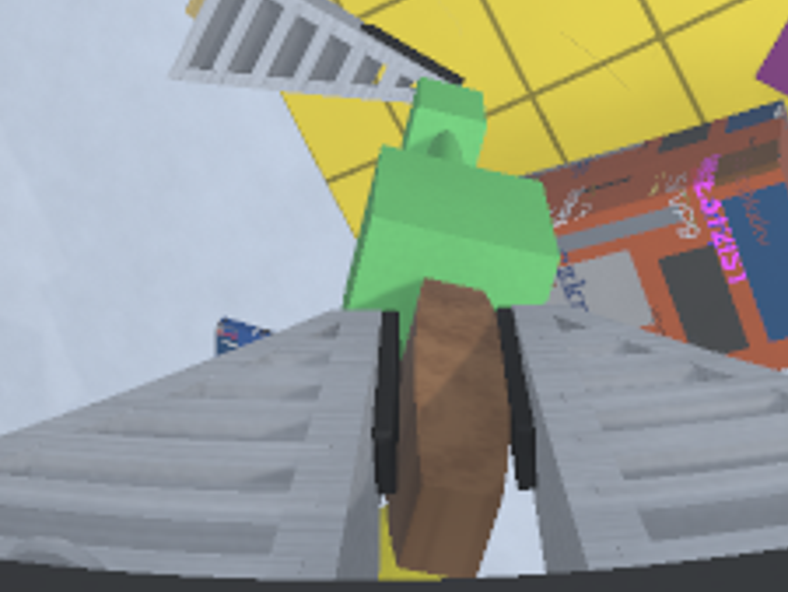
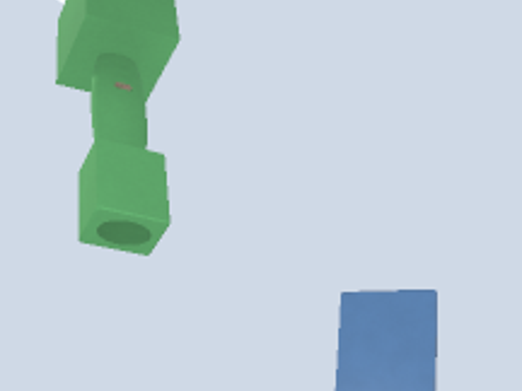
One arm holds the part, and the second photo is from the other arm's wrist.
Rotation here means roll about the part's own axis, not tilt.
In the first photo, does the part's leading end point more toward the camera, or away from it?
Away
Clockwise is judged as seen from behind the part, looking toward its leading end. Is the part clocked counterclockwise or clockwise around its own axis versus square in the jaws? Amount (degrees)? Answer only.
Clockwise, 16°
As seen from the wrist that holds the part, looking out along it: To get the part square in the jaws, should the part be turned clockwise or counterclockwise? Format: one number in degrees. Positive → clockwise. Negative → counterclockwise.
-16
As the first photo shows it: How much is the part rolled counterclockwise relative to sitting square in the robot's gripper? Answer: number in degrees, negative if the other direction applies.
-16
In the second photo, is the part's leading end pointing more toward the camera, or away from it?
Toward
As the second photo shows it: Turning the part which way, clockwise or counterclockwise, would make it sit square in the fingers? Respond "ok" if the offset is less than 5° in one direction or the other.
Clockwise
